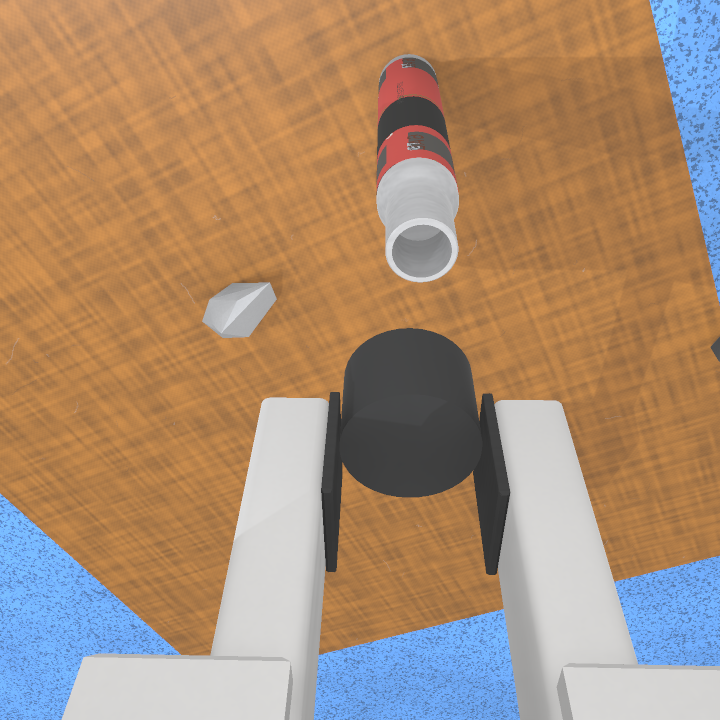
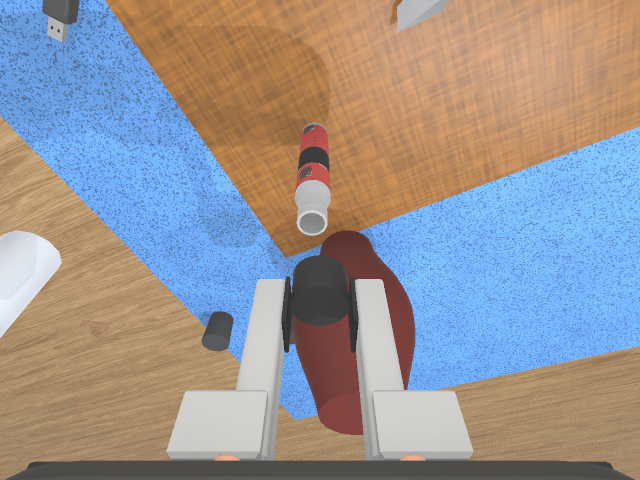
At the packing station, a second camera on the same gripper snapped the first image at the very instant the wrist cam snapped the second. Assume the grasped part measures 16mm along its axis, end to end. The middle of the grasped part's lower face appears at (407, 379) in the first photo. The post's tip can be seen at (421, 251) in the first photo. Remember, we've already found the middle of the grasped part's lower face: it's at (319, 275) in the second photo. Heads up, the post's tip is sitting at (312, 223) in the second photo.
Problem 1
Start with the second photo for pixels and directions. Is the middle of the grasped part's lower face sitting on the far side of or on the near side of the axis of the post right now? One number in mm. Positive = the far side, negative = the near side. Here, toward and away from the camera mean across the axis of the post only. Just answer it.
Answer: -2.5
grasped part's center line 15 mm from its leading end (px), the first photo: (410, 443)
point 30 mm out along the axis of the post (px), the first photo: (428, 337)
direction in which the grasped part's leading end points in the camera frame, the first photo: [0.03, -0.61, 0.79]
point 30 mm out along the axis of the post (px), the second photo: (310, 265)
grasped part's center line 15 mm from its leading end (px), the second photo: (319, 304)
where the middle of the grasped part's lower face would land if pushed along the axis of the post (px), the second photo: (319, 219)
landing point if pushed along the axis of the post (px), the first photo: (402, 262)
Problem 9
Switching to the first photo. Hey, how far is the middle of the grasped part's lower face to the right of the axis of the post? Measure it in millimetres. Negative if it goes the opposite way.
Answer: -4.0
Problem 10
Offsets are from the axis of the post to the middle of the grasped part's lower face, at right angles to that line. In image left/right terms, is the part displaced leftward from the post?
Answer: Yes
